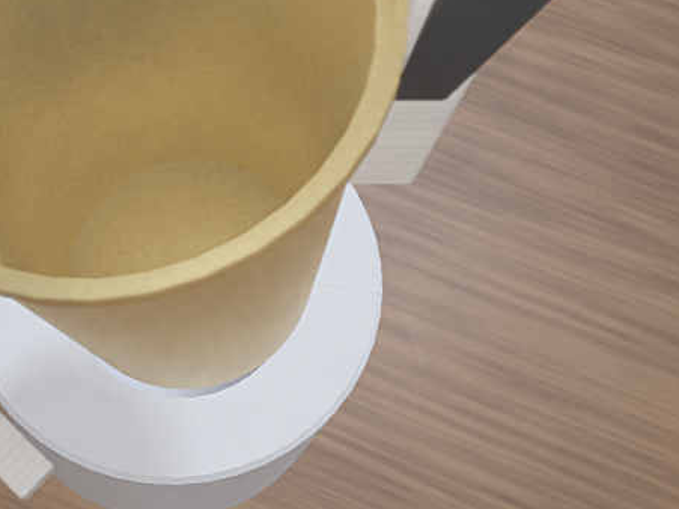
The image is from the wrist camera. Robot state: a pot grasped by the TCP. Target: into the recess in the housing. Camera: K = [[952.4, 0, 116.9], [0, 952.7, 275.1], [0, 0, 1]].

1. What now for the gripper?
Tilt the pot's back end 9 degrees right, pivoting on its tip. Shift the pot 0.8 mm left and 5.8 mm farther from the camera. Then slide it straight in.

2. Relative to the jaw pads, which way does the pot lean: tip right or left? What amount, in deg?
Right, 9 degrees

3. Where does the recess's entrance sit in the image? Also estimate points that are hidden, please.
[179, 288]

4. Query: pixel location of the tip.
[186, 267]

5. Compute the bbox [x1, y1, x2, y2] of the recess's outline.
[69, 188, 291, 397]

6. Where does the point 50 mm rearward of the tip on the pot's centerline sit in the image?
[124, 88]

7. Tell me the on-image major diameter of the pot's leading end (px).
250 px

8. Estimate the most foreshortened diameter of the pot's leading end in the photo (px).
230 px

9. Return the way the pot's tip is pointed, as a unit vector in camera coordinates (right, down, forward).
[0.19, 0.35, 0.92]

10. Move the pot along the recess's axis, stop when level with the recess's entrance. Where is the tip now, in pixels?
[181, 320]

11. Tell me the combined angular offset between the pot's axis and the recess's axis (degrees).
9 degrees
